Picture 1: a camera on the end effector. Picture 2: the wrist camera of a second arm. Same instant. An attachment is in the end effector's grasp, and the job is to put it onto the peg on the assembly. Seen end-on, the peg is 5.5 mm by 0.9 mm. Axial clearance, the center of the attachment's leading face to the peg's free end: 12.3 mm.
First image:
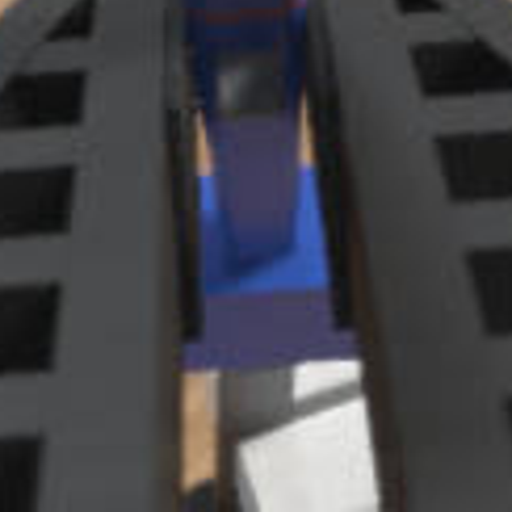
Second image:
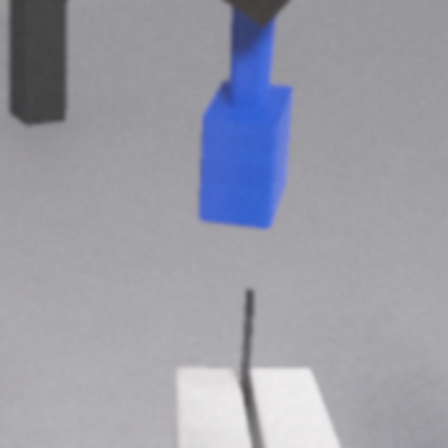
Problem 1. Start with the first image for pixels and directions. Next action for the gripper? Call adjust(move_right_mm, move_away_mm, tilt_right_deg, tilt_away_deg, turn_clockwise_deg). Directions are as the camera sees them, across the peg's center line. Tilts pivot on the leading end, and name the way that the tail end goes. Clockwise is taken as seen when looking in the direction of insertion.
adjust(-0.4, 1.3, 3, 1, -9)
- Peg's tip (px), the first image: (256, 367)
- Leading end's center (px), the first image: (266, 308)
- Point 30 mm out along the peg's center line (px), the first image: (268, 154)
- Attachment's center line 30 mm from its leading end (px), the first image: (249, 73)
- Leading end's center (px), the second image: (243, 203)
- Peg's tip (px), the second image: (249, 302)
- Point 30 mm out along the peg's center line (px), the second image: (266, 46)
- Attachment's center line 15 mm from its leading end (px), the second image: (251, 68)
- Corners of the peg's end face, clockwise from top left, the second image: (245, 288), (254, 289), (253, 316), (245, 315)
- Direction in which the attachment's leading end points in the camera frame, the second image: [0.01, 0.91, 0.41]
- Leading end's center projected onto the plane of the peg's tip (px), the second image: (237, 301)
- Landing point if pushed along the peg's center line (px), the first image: (261, 387)
